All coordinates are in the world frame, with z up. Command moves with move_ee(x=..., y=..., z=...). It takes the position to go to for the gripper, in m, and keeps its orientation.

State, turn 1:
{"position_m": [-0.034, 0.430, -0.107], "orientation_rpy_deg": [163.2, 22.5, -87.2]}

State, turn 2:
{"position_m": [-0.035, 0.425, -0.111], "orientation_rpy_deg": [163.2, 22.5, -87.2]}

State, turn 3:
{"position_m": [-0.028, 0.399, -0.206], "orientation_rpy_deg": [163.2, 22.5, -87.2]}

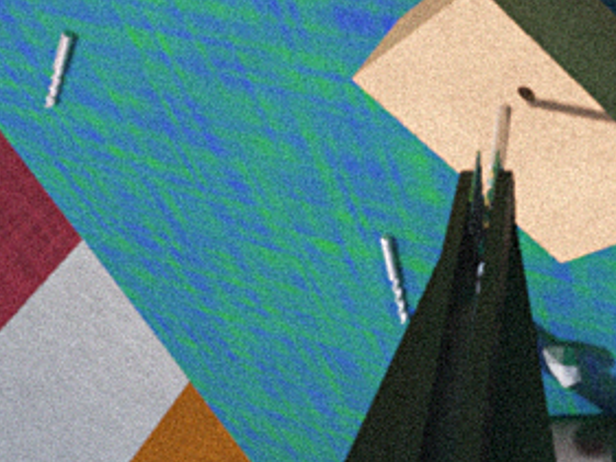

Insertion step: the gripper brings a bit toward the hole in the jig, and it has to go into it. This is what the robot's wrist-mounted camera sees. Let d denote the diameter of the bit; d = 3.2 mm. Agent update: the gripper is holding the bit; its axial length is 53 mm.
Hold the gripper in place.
move_ee(x=-0.028, y=0.399, z=-0.206)
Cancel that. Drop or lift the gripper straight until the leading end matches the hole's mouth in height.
move_ee(x=-0.028, y=0.399, z=-0.211)
